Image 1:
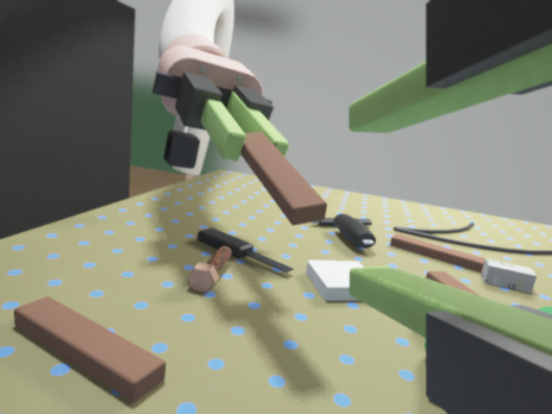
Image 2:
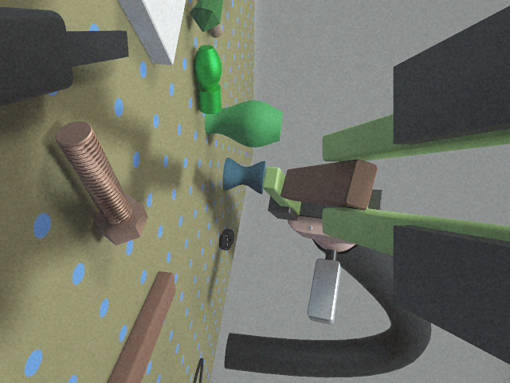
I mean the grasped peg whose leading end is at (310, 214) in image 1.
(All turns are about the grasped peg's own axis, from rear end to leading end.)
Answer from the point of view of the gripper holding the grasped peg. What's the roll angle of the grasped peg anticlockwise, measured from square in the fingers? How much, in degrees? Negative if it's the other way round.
-16.1
